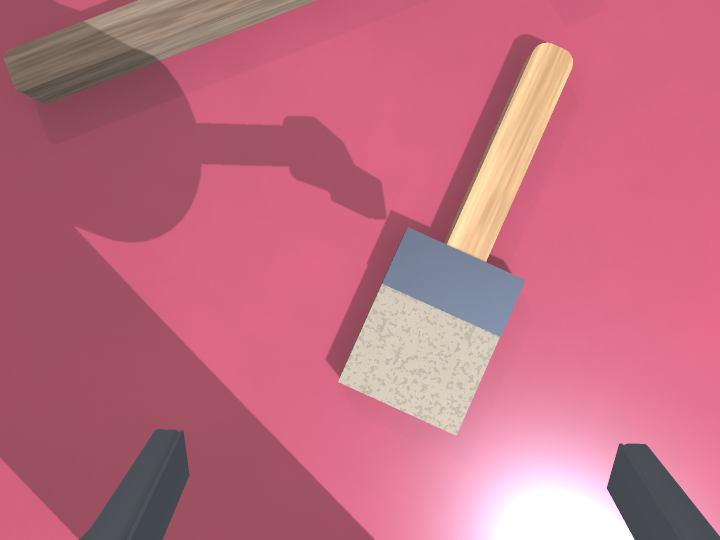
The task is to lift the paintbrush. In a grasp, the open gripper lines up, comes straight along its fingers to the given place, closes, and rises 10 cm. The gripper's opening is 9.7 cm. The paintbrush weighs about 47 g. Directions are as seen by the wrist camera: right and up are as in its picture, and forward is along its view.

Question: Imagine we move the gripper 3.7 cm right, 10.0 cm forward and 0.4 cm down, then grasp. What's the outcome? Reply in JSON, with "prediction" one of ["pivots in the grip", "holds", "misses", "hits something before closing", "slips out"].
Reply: {"prediction": "hits something before closing"}
